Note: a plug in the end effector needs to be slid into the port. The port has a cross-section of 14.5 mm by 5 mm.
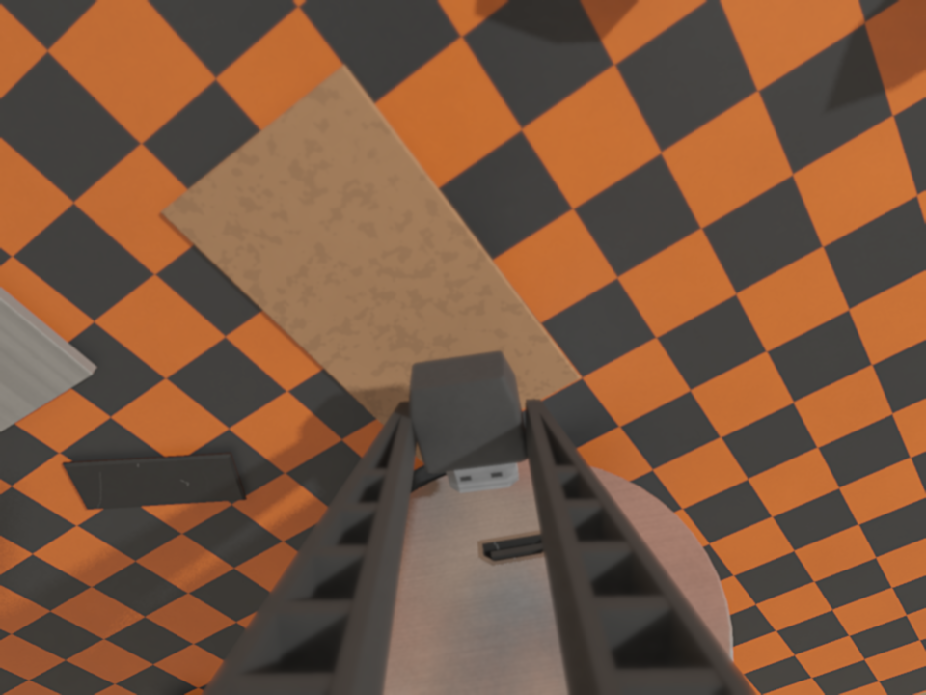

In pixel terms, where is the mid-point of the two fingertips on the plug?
(470, 421)
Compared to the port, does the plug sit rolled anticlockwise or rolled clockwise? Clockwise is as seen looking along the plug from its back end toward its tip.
clockwise
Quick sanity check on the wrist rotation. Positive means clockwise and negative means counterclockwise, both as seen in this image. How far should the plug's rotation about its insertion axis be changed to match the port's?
-3°
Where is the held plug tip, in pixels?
(484, 482)
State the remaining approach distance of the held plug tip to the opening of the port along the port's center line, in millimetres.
16 mm
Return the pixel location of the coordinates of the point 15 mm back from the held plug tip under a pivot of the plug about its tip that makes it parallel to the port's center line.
(470, 429)
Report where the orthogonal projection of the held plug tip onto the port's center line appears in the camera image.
(504, 497)
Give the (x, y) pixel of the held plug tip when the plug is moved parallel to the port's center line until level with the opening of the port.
(497, 532)
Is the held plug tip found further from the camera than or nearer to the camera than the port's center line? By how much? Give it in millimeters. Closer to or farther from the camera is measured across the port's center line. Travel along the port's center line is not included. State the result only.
5 mm further
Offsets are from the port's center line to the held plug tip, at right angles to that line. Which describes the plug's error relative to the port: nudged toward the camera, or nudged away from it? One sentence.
It's nudged away from the camera.
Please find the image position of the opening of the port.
(516, 547)
